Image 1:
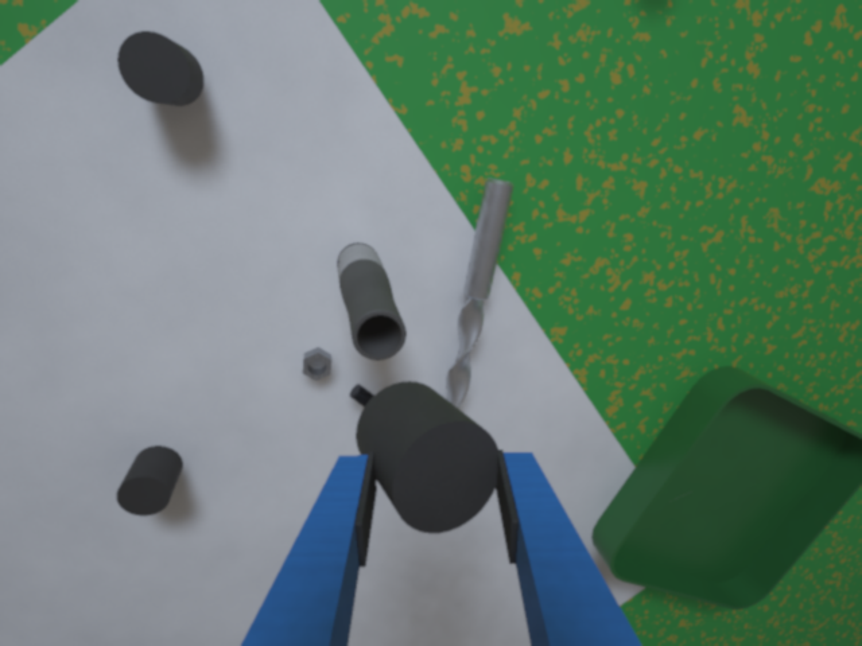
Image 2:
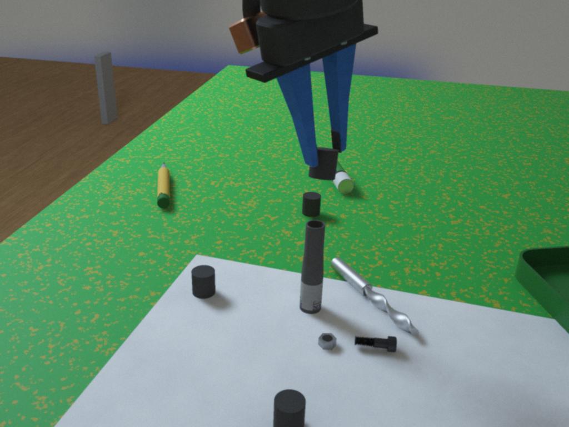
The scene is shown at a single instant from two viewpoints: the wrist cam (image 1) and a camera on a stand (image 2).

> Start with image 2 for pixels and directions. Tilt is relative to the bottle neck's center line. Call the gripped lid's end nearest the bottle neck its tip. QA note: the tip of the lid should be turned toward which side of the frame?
Right

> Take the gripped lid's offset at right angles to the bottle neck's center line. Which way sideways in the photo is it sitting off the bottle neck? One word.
right

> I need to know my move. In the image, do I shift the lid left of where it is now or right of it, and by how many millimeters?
Left of it, 2.5 mm

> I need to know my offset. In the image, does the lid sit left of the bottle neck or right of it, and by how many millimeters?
Right of it, 2.5 mm

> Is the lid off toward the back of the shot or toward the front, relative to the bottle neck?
Toward the front

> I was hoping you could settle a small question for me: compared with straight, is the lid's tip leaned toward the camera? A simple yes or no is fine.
Yes

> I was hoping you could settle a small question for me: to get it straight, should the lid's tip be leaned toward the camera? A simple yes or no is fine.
No
